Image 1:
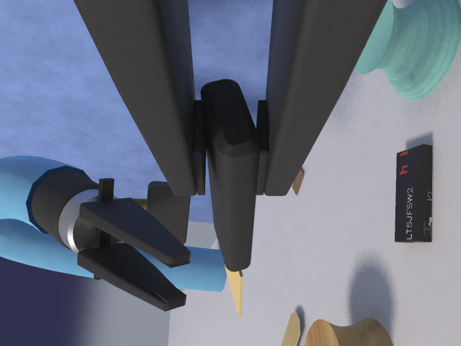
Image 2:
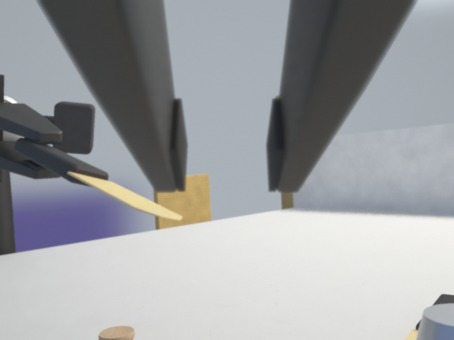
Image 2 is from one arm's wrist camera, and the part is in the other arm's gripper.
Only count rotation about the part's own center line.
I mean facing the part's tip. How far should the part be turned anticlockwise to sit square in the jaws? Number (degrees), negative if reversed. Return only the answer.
15.9
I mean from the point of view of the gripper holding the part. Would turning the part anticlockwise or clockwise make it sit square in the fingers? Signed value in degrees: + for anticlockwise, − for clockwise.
-15.9
